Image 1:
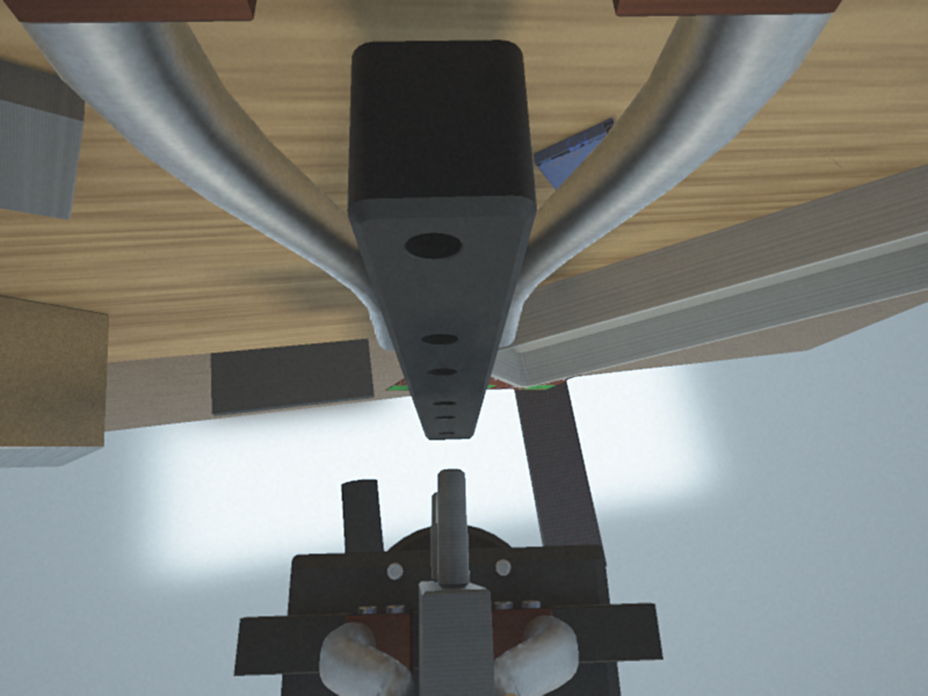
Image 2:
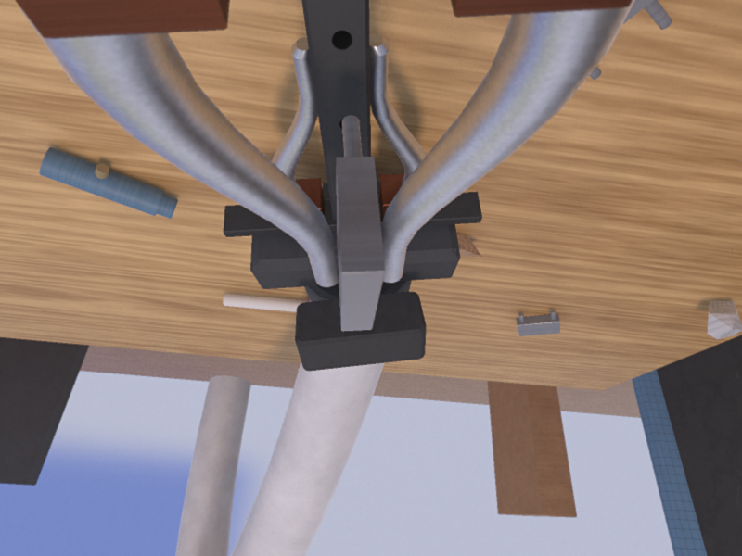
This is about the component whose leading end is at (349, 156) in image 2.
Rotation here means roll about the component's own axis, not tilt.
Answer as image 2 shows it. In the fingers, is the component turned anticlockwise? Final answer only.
no
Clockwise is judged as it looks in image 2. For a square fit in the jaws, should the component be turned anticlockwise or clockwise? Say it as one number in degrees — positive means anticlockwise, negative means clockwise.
4
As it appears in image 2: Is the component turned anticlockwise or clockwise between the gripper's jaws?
clockwise
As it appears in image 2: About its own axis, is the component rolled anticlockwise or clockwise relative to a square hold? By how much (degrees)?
4 deg clockwise
